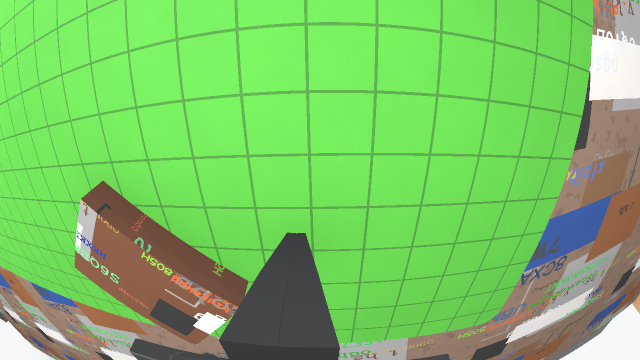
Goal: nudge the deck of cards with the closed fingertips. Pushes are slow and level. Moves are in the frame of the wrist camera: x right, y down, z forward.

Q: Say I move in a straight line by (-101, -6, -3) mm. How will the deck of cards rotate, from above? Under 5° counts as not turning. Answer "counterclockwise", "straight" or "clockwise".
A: counterclockwise
